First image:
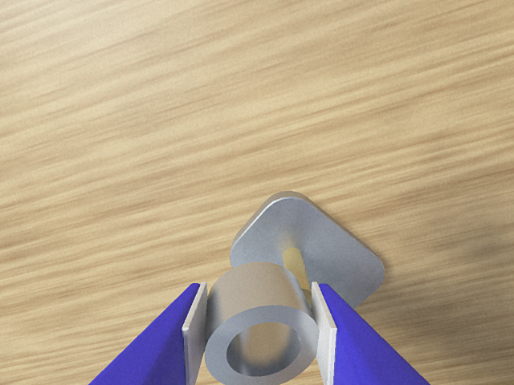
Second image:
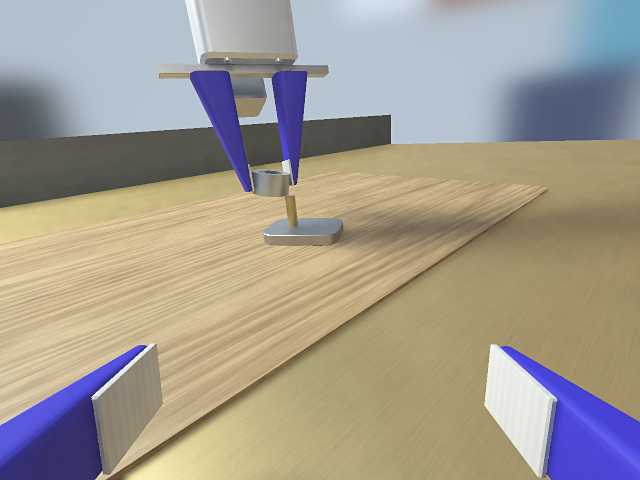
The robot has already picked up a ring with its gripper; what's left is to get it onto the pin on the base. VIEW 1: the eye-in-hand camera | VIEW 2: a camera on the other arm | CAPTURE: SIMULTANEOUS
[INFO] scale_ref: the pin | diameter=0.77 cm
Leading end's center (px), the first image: x=255, y=300
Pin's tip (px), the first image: x=300, y=298
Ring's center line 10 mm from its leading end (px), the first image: x=260, y=330
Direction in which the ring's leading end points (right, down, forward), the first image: [-0.15, -0.36, 0.92]
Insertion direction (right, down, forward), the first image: [0.02, -0.32, 0.95]
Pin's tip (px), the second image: x=289, y=196
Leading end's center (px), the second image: x=270, y=193
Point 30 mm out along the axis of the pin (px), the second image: x=285, y=156
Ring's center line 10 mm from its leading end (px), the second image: x=270, y=180
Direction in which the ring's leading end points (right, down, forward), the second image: [-0.09, 0.94, 0.33]
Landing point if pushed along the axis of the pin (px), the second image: x=271, y=198
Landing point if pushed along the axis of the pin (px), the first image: x=255, y=290

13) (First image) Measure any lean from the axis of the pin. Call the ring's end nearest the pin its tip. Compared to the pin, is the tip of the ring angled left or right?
Left.

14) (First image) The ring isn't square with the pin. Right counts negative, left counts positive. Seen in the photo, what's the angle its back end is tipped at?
-9°

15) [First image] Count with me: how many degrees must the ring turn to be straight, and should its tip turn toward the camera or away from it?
4 degrees, away from the camera.

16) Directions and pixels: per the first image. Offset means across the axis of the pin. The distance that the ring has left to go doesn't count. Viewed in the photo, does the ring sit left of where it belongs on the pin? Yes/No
Yes

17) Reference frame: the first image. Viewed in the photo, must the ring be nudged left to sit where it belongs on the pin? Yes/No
No

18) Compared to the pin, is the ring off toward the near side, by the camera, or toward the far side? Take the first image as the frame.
Toward the near side, 4 mm.

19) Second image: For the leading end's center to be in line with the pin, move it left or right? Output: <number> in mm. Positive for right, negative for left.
14
